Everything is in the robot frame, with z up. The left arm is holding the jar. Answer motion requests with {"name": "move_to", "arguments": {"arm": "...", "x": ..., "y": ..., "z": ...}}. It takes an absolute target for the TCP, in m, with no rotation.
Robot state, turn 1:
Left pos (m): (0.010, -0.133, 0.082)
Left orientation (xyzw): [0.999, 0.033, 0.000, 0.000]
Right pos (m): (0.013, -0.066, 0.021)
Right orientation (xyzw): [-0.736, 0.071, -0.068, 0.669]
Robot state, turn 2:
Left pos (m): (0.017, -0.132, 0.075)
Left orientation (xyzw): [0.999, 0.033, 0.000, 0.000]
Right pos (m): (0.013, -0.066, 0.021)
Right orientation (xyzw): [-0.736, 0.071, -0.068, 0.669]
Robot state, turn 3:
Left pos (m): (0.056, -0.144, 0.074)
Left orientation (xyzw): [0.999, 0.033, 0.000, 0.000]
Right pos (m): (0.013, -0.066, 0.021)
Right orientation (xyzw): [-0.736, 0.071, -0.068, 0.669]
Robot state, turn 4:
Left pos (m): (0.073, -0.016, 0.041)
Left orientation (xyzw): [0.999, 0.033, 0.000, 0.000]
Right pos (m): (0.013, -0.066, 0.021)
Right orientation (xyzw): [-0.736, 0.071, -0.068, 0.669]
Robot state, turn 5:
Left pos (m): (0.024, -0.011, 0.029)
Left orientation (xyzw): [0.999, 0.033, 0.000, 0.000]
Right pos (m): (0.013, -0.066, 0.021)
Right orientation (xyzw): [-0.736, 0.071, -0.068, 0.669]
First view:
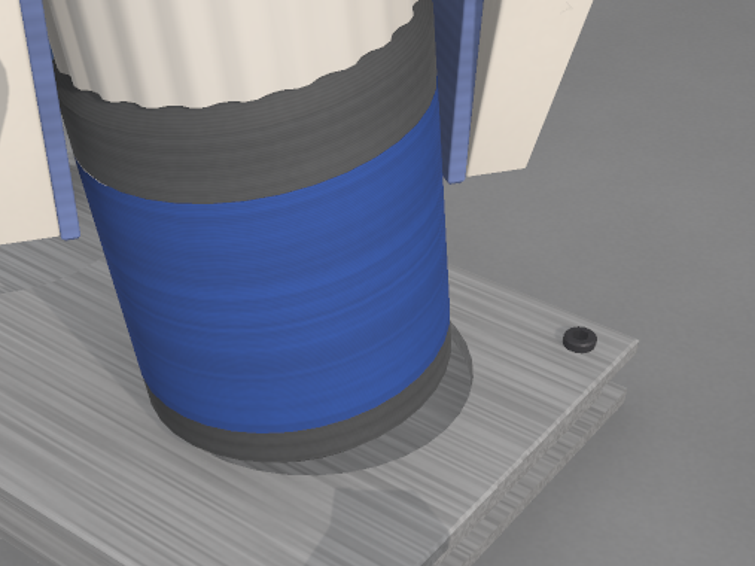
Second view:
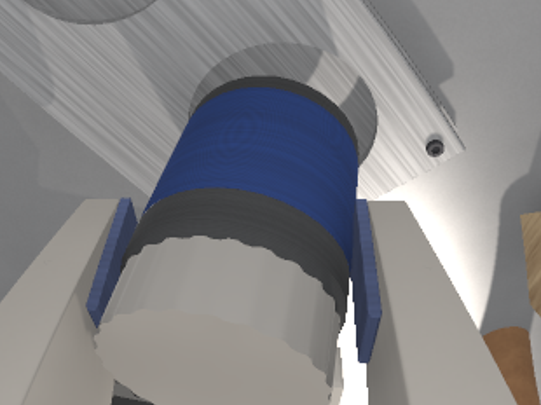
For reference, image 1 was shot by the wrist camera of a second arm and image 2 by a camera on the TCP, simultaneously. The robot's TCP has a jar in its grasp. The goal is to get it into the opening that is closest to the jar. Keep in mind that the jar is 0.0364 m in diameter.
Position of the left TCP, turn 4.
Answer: (0.073, -0.016, 0.041)
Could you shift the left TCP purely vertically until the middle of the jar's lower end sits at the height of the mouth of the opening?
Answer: {"name": "move_to", "arguments": {"arm": "left", "x": 0.024, "y": -0.011, "z": 0.027}}
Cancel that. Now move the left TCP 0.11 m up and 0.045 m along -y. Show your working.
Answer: Now at (0.024, -0.011, 0.029)
Move by (0.000, -0.045, 0.110)
x: 0.024 + 0.000 = 0.024
y: -0.011 - 0.045 = -0.056
z: 0.029 + 0.110 = 0.139
Final answer: {"name": "move_to", "arguments": {"arm": "left", "x": 0.024, "y": -0.056, "z": 0.139}}
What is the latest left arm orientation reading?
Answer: [0.999, 0.033, 0.000, 0.000]
